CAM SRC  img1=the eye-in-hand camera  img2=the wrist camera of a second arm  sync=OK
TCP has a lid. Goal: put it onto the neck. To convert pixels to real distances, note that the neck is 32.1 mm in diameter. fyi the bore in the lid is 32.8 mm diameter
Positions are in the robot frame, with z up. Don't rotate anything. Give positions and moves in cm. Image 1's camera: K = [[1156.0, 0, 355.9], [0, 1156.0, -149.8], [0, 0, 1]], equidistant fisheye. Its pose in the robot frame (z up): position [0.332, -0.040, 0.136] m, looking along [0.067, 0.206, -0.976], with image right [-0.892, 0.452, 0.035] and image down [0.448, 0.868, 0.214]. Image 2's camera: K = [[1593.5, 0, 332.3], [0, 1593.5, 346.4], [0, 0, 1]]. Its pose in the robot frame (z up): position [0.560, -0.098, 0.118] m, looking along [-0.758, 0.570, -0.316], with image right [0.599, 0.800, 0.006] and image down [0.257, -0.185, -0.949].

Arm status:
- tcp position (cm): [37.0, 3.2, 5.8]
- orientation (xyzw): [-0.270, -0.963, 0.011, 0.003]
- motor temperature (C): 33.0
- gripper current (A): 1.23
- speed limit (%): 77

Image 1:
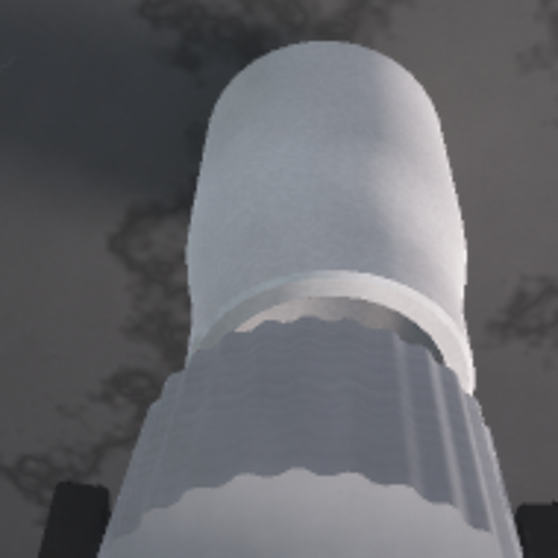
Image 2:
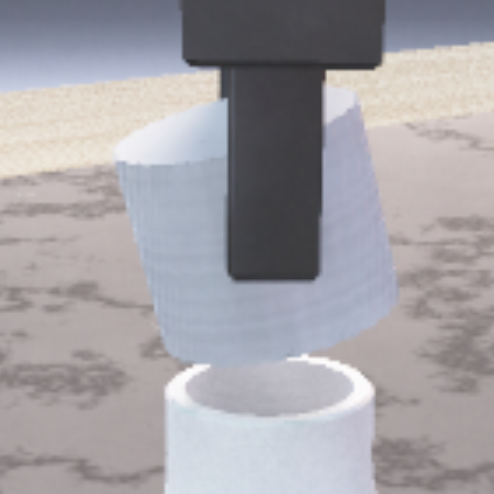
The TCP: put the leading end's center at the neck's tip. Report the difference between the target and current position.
[-0.2, -0.1, -1.2]
